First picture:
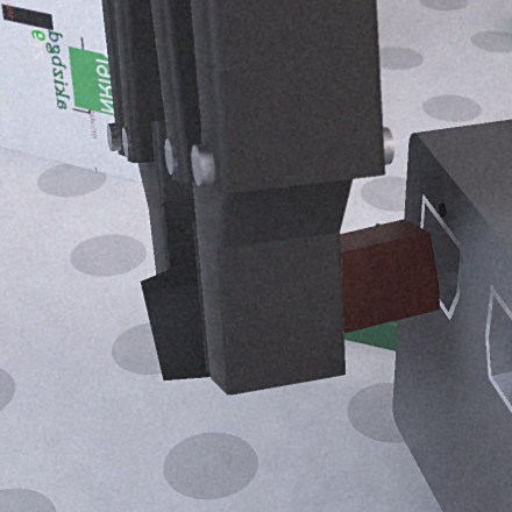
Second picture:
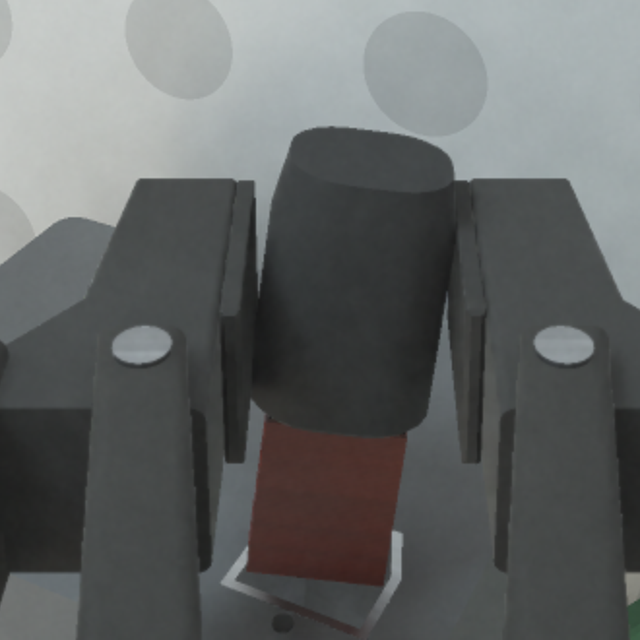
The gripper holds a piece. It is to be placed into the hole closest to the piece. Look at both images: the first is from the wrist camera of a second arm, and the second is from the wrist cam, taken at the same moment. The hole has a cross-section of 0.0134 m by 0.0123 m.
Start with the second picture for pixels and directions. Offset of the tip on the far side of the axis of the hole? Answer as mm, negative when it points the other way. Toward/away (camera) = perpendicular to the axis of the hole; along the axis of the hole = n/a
-0.1
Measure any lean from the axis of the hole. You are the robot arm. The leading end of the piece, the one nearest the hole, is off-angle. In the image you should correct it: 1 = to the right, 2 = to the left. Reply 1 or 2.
1
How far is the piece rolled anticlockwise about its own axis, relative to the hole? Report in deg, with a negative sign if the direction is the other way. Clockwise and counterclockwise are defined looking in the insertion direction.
+24.4
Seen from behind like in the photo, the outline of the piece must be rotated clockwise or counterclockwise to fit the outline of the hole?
clockwise
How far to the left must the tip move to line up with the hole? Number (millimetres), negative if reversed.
-0.9
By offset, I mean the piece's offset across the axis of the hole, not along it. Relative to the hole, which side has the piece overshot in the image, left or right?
Left
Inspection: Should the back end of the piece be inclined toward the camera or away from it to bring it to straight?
The back end should be inclined 4.9° toward the camera.
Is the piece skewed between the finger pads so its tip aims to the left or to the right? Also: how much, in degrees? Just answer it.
left, 7.7 degrees
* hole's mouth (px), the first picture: [439, 260]
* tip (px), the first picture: [424, 264]
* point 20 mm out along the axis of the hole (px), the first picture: [310, 283]
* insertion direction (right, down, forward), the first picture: [0.94, -0.15, 0.30]
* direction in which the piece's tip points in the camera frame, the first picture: [0.95, -0.22, 0.20]
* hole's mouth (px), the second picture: [323, 562]
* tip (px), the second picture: [315, 539]
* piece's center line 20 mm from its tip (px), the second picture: [342, 357]
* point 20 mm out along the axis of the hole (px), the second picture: [331, 390]
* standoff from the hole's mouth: 2.8 mm
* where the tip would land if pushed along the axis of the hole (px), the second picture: [314, 562]
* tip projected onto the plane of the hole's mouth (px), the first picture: [441, 260]
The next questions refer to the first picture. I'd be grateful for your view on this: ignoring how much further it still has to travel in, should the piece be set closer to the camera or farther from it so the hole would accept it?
farther
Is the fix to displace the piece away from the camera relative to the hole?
Yes
